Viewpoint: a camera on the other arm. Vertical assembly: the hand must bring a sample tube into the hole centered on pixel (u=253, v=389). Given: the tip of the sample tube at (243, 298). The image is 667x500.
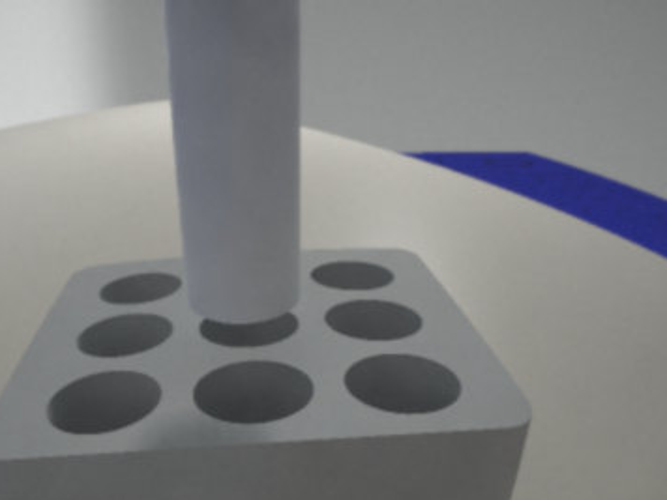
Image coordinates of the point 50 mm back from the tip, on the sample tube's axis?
(235, 100)

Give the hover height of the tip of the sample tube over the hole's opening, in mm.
18.5 mm

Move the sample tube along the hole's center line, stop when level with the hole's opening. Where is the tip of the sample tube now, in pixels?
(247, 362)

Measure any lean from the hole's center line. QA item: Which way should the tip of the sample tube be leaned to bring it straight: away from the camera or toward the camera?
The tip should be leaned 5° toward the camera.

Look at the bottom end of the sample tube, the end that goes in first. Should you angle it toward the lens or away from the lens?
toward

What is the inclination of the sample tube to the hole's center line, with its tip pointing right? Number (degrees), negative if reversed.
-1

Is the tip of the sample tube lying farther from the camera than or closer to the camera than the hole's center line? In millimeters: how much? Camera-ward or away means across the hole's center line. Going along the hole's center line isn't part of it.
Farther, 13.9 mm
